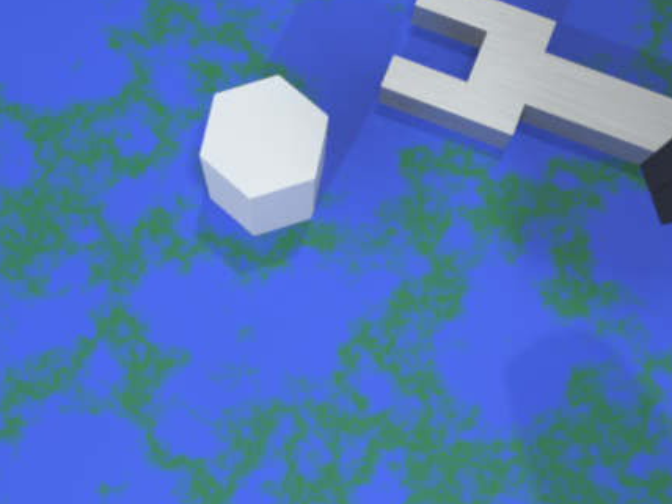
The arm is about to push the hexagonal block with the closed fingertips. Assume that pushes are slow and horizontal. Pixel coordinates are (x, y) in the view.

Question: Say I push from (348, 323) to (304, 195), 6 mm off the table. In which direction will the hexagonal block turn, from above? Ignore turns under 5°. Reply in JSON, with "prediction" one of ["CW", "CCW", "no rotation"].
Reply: {"prediction": "CCW"}
